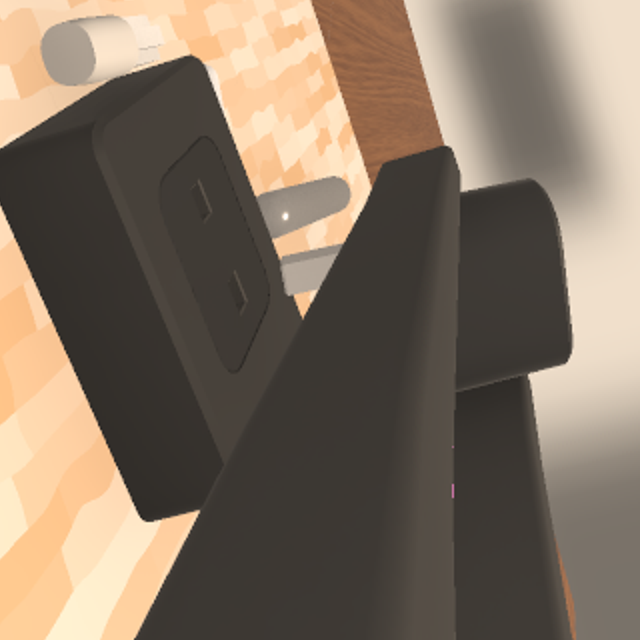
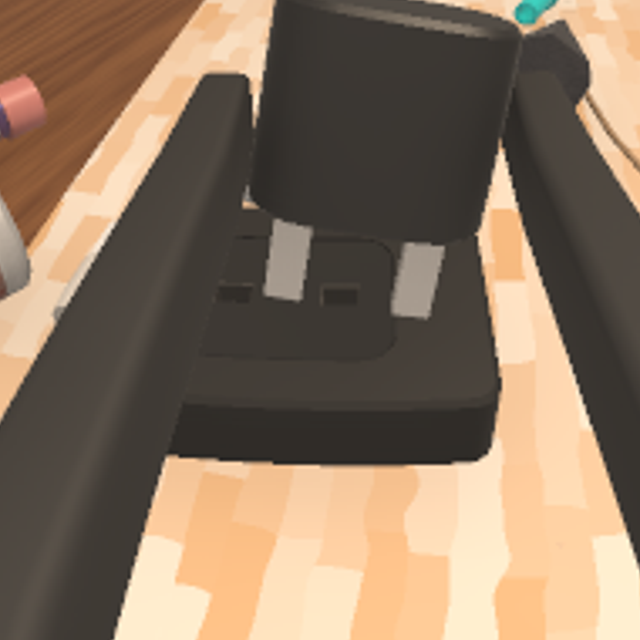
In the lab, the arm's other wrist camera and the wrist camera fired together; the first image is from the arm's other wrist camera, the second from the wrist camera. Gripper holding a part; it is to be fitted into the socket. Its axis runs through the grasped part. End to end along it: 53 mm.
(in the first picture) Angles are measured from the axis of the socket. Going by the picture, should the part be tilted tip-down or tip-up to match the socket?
tip-down
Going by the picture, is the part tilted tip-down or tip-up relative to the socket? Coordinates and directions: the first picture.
tip-up
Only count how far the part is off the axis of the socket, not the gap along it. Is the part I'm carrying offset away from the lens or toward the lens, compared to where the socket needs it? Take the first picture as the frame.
It's offset toward the lens.
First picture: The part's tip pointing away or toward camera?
toward
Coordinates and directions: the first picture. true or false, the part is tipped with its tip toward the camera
true
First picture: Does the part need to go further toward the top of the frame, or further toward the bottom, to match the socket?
Further toward the top
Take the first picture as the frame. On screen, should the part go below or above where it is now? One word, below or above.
above
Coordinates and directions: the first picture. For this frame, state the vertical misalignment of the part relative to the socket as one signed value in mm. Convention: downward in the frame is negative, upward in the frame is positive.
-19.1 mm
